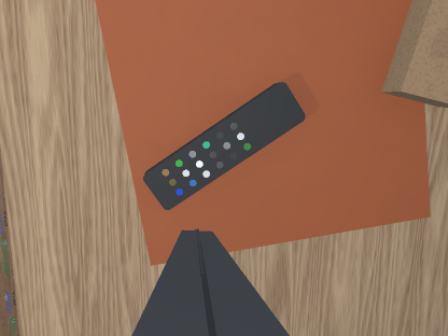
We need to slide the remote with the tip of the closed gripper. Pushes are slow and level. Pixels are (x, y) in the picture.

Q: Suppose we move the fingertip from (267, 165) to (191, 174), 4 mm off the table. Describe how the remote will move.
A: It slides, and turns clockwise by about 15° (seen from above).
